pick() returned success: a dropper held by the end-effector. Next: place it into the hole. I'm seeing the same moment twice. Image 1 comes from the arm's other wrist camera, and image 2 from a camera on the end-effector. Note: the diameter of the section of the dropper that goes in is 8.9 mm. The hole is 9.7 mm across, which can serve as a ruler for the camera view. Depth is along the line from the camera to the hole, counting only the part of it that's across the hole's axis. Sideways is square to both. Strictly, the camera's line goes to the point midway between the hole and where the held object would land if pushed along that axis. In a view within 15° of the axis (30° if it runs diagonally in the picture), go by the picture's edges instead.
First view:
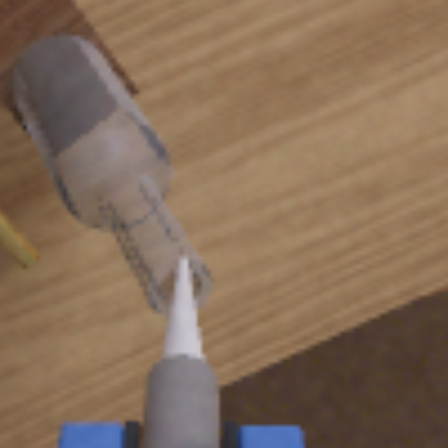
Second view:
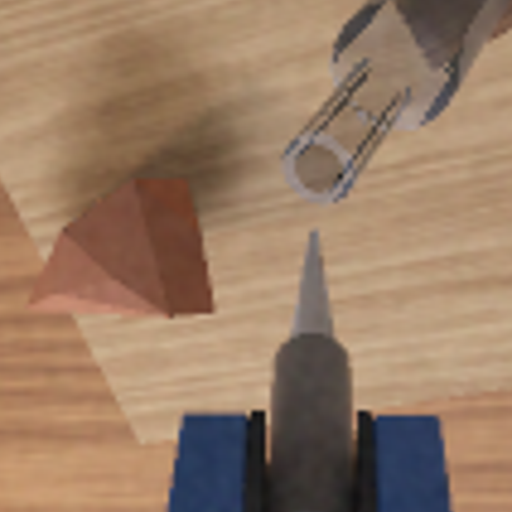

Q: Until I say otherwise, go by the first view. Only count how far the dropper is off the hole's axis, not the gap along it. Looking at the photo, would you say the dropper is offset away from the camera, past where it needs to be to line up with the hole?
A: No
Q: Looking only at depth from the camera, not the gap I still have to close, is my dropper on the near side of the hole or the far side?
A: It's on the near side.
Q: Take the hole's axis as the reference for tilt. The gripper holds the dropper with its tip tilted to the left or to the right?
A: The tip is tilted to the right.
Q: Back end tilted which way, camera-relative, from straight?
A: Toward the camera.
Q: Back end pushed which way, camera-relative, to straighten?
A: Away from the camera.
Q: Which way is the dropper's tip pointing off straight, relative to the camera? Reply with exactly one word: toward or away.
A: away
